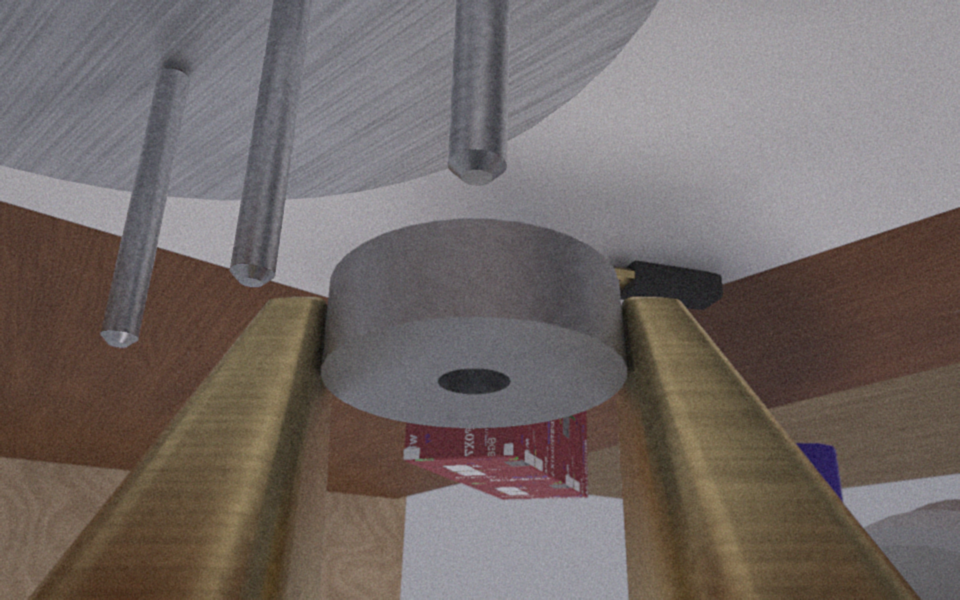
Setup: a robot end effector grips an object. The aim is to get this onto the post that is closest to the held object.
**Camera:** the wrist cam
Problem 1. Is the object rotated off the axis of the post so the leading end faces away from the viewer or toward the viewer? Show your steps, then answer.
If it were straight, the object would be seen about 68° from end-on
It's seen about 63° from end-on
Its back end leans 68 - 63 = 5° toward the viewer, so its leading end points away from the viewer
Final answer: Away
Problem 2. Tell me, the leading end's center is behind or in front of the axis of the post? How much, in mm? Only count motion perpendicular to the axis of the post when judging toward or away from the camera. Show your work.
Leading end at (474, 294), post at (476, 177)
Gap along the axis ≈ 14.6 mm
Pushed straight on, it lands at (478, 171)
Its miss has a component of 6.5 px toward the viewer
Scale that way ≈ 4.66 px/mm
Offset = 6.5 / 4.66 = 1.4 mm
Final answer: 1.4 mm in front
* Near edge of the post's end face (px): (477, 169)
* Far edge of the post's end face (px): (476, 185)
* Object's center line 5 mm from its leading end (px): (474, 338)
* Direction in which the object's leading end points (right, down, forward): [0.00, -0.89, 0.45]
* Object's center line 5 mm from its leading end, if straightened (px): (472, 339)
